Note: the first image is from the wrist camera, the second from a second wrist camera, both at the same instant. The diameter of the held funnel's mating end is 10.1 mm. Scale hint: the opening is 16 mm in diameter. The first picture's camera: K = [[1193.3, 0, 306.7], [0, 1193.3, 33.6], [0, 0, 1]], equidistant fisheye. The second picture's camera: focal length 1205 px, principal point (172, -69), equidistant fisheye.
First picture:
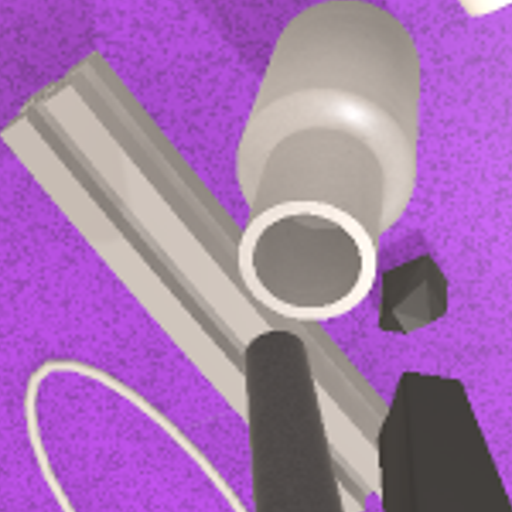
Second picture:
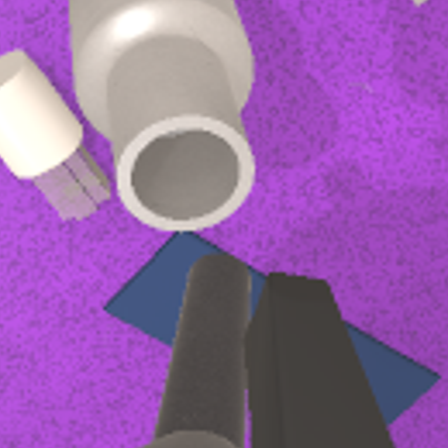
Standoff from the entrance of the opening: 25 mm
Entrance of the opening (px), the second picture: (185, 175)
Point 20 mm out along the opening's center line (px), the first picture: (291, 338)
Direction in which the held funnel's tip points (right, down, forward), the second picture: [0.10, -0.32, 0.94]
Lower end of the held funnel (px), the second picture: (219, 278)

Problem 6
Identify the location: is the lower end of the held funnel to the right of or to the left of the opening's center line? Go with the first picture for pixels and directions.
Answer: Left

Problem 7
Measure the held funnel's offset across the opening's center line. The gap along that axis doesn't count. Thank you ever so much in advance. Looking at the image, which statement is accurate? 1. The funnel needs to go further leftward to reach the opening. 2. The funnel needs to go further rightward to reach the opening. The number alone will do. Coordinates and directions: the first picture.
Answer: 2
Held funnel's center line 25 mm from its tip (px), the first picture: (295, 489)
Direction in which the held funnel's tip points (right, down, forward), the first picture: [-0.11, -0.38, 0.92]
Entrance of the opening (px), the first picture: (307, 262)
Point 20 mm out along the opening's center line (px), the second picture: (203, 257)
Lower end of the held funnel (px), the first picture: (275, 355)
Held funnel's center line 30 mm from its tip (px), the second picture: (200, 433)
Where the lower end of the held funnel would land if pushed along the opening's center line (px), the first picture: (296, 260)

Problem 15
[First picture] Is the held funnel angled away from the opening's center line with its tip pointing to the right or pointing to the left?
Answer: Left

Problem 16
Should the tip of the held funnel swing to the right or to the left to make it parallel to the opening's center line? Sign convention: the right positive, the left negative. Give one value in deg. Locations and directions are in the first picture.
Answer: 12
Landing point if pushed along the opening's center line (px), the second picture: (196, 176)

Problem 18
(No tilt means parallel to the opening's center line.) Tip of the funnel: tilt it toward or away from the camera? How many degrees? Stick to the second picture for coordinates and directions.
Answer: Toward, 5°

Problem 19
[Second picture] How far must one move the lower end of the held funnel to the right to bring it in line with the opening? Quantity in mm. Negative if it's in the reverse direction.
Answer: -1

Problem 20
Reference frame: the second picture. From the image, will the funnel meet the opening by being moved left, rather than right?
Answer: Yes
